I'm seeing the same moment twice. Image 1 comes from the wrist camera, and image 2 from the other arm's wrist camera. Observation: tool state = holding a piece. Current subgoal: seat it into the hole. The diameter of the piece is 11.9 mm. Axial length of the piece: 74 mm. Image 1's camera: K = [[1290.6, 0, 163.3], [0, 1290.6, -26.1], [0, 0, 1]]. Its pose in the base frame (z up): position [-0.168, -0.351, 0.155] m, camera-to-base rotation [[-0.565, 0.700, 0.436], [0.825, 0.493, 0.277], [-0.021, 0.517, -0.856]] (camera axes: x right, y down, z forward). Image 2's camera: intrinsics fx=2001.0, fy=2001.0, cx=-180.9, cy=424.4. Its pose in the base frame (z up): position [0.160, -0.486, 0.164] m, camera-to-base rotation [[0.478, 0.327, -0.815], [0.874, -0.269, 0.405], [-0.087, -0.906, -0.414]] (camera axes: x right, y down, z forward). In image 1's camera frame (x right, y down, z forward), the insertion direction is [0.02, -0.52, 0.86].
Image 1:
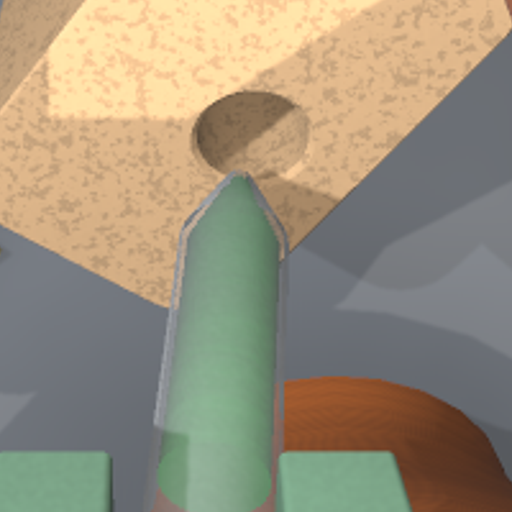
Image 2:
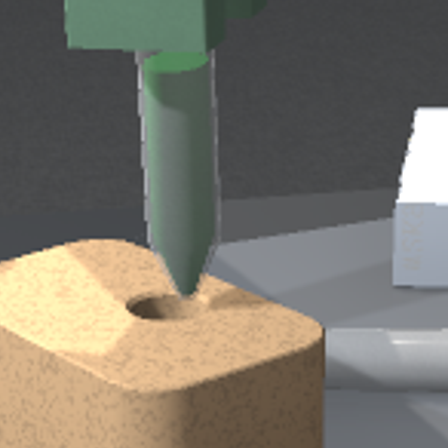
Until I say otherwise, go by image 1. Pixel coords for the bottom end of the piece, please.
[239, 179]
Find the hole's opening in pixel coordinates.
[253, 141]
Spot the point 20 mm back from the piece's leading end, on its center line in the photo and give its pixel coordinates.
[228, 305]
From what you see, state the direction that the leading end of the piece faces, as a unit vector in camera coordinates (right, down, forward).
[0.10, -0.51, 0.86]
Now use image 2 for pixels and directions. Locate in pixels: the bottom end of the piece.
[187, 297]
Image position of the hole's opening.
[168, 305]
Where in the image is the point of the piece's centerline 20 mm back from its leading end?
[181, 186]
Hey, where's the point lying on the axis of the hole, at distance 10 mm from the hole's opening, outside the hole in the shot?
[167, 249]
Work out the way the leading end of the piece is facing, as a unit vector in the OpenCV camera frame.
[0.13, 0.87, 0.48]
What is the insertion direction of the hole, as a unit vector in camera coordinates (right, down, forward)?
[0.09, 0.91, 0.41]
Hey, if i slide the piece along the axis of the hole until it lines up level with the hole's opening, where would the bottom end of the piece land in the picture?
[187, 310]
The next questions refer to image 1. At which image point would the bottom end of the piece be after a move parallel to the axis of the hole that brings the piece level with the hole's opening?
[238, 166]
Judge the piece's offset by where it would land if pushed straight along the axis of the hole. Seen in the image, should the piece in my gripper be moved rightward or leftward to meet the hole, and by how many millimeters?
Rightward, 2 mm
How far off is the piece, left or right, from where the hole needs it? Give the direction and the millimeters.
2 mm left
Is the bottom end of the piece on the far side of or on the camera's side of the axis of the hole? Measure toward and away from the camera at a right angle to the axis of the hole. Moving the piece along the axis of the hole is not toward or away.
Far side
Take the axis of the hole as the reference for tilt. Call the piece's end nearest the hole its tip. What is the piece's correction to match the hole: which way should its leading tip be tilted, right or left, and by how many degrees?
Left, 4.7 degrees
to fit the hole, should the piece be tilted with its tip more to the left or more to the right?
left
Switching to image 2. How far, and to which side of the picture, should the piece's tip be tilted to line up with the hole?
1.9° to the left
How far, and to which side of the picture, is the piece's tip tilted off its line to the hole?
1.9° to the right
